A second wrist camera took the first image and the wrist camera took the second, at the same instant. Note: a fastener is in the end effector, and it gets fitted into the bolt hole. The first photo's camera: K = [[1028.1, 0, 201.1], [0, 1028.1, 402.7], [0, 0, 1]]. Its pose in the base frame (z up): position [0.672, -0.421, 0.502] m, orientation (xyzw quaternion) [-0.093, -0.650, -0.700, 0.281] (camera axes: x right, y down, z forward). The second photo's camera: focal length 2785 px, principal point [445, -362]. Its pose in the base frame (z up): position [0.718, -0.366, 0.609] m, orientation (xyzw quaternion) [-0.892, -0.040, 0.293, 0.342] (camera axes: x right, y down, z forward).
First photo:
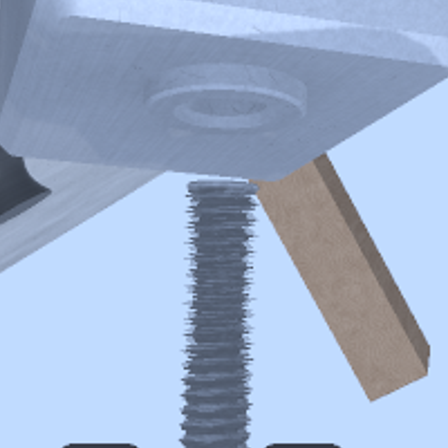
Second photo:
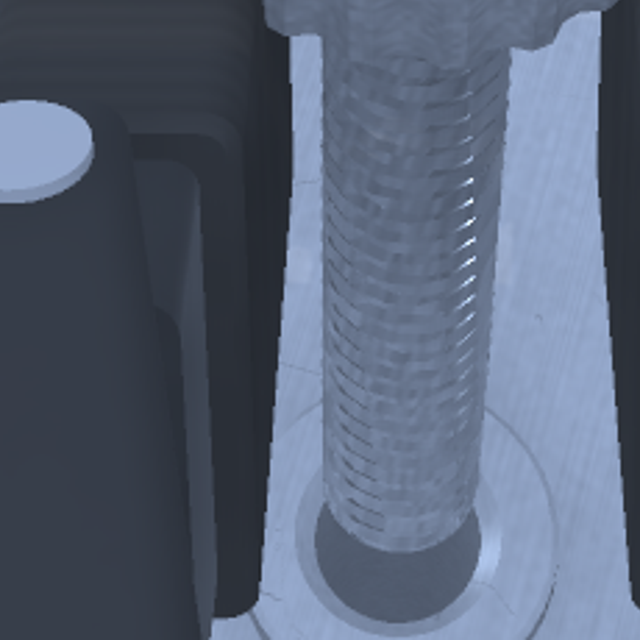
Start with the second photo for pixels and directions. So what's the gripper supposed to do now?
Swing the fastener's tail end 7° to the near side, pivoting on its tip. Then slide it straight in.

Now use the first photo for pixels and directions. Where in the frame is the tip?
[222, 183]

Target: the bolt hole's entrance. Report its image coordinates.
[224, 114]

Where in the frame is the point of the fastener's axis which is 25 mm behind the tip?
[215, 418]

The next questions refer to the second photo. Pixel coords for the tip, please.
[400, 483]

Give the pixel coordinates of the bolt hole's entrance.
[398, 532]

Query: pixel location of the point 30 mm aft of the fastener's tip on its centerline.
[412, 148]

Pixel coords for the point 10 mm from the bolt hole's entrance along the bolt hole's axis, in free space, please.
[402, 462]

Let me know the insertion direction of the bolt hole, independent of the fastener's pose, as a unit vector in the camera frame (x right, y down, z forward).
[-0.03, 0.60, 0.80]

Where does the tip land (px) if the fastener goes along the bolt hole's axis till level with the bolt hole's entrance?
[398, 534]

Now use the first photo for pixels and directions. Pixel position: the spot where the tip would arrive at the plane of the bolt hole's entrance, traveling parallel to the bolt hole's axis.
[225, 113]
